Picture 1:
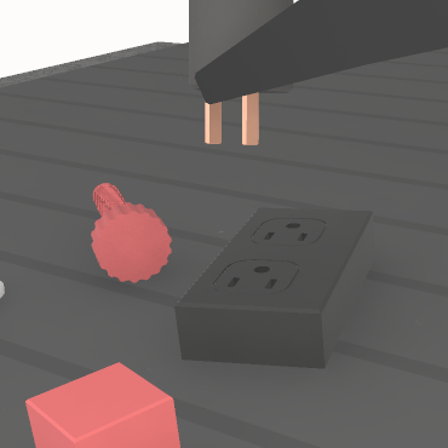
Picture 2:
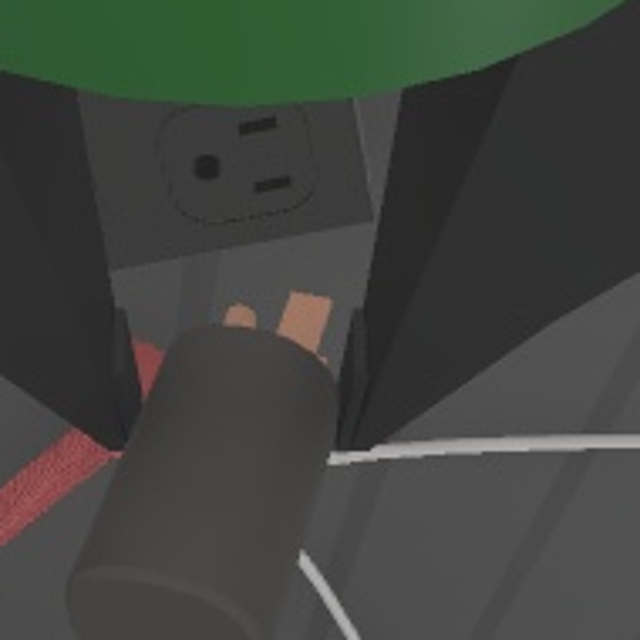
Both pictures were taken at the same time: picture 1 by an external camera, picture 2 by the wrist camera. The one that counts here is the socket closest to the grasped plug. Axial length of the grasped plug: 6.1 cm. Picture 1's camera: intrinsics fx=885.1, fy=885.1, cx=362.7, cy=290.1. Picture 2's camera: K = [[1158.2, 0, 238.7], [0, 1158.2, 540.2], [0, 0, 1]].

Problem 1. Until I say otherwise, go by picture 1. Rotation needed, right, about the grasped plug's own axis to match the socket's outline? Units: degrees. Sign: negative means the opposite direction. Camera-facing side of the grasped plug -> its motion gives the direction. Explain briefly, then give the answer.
Across its tip, its midline runs from (220, 143) to (261, 145)
Matched to the socket, that would run from (218, 143) to (263, 145)
So it's rolled about 13° left
Answer: 13
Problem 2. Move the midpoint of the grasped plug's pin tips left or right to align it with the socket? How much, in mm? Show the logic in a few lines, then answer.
Tip at (240, 144), socket at (256, 276)
Gap along the axis ≈ 47.0 mm
Pushed straight in, it lands at (254, 286)
Its miss has a component of 3.2 px left
Scale that way ≈ 3.07 px/mm
Offset = 3.2 / 3.07 = 1.0 mm
Answer: Right, 1.0 mm
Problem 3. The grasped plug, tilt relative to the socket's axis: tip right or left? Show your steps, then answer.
Tip at (240, 144)
30 mm back along its center line: (241, 41)
If it were straight, that would be at (230, 42)
The difference has a component of 10.8 px right
At about 3.46 px/mm, that's 10.8 / 3.46 = 3.1 mm
Its back end leans asin(3.1 / 30) = 6° that way, so its tip points left
Answer: Left
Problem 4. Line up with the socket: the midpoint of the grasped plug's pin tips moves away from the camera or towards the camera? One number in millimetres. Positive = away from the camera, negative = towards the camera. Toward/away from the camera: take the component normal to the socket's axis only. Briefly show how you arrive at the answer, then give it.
Picture 1: tip at (240, 144), socket at (256, 276)
Picture 2: tip at (278, 321), socket at (237, 161)
Let g be the gap along the axis, d the offset away from picture 1's camera, and s the offset to the right in picture 1
s ≈ -1.0 mm
In picture 1 it looks 40.1 mm out along the axis: 0.92 g + 0.4 d = 40.1
In picture 2 it looks 6.8 mm across the axis (right is positive): -0.84 d - 0.55 s = 6.8
Solving: g = 46.8 mm, d = -7.4 mm
Answer: 7.4
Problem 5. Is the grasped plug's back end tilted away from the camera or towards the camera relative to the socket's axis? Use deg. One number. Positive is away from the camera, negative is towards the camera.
14
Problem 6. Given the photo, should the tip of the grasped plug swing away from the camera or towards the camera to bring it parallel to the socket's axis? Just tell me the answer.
Away
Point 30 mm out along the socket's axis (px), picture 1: (248, 190)
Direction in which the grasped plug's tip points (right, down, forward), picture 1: [-0.03, 0.98, 0.18]
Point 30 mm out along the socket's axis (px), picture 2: (236, 267)
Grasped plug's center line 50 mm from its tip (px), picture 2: (186, 576)
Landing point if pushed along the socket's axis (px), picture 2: (274, 146)
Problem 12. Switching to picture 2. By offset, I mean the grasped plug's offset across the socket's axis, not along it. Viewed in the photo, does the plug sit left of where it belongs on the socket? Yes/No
No
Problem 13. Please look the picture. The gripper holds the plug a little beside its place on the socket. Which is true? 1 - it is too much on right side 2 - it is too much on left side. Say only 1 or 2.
1
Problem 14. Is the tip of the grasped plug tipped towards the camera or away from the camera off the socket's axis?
Towards
